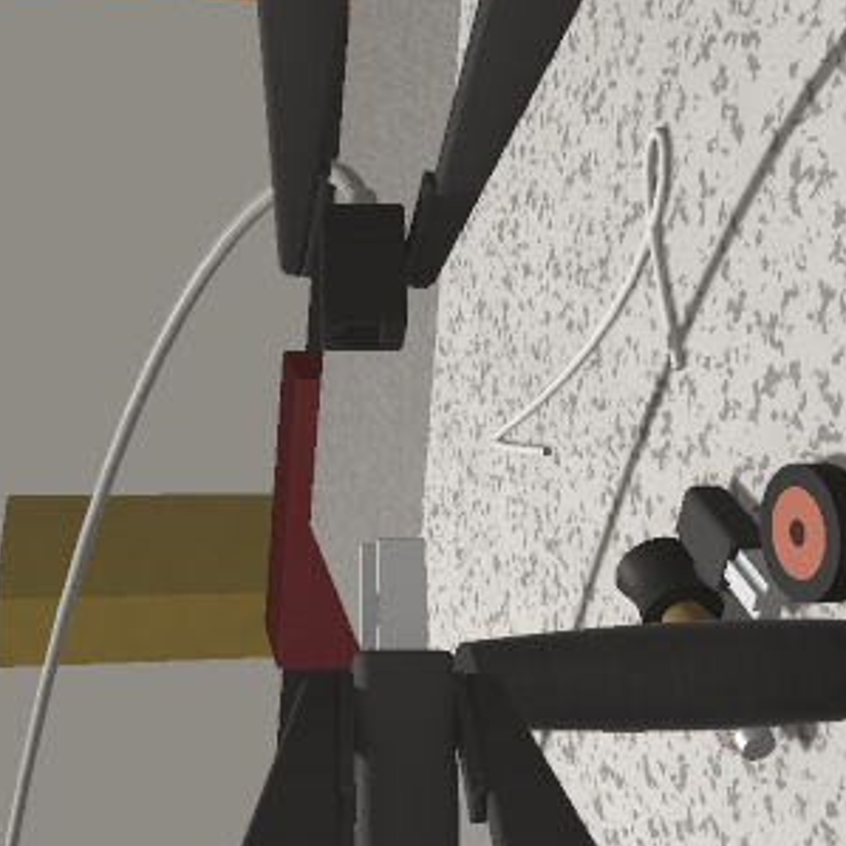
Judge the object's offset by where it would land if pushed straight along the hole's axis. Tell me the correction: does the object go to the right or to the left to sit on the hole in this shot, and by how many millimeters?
To the left, 5.1 millimeters
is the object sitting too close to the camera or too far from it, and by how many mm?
too close to the camera, 45.9 mm
